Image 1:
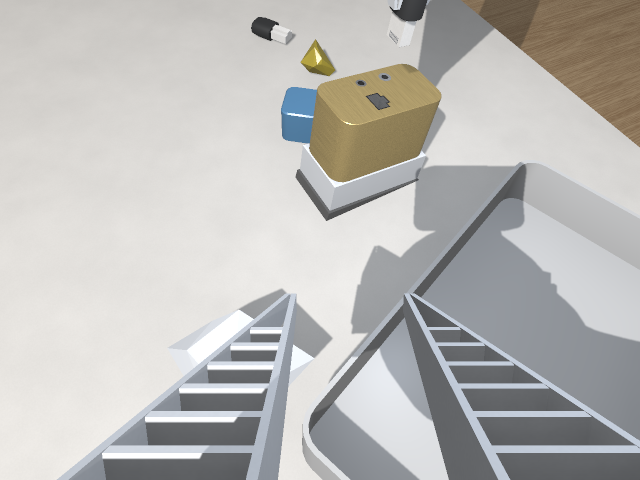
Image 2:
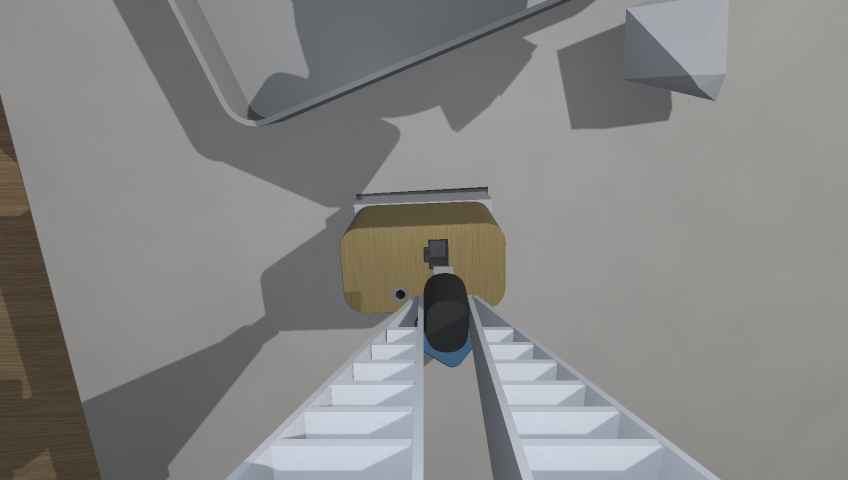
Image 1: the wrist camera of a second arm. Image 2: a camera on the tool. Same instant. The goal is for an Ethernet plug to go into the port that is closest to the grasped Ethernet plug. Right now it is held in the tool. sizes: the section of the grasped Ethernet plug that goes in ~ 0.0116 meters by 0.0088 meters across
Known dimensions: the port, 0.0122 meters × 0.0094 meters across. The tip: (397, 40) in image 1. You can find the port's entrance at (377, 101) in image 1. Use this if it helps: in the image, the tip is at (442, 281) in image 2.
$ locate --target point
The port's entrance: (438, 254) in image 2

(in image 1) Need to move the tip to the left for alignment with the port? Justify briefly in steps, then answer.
Tip at (397, 40), port at (377, 101)
Gap along the axis ≈ 40.5 mm
Pushed straight in, it lands at (380, 104)
Its miss has a component of 3.5 px to the right
Scale that way ≈ 1.74 px/mm
Offset = 3.5 / 1.74 = 2.0 mm
Final answer: Yes
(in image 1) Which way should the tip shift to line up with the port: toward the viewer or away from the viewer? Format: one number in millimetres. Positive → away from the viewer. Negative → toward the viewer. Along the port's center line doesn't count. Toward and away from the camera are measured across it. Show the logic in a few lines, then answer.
Image 1: tip at (397, 40), port at (377, 101)
Image 2: tip at (442, 281), port at (438, 254)
Let g be the gap along the axis, d the offset away from image 1's camera, and s the offset to the right in image 1
s ≈ 2.0 mm
In image 1 it looks 31.3 mm out along the axis: 0.81 g + 0.59 d = 31.3
In image 2 it looks 0.5 mm across the axis (right is positive): -0.73 d - 0.68 s = 0.5
Solving: g = 40.5 mm, d = -2.5 mm
Final answer: 2.5
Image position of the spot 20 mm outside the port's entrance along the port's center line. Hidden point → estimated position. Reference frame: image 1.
(385, 71)
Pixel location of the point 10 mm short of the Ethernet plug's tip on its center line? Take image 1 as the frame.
(402, 21)
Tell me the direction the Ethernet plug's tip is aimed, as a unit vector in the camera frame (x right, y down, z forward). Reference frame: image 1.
[-0.13, 0.60, 0.79]
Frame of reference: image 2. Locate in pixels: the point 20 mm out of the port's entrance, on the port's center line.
(440, 270)
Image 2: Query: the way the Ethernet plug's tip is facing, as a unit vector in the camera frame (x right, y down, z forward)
[0.00, -0.28, 0.96]
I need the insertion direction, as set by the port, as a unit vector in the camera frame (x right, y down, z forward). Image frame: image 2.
[0.00, -0.28, 0.96]
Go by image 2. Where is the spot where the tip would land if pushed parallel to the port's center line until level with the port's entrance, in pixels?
(439, 247)
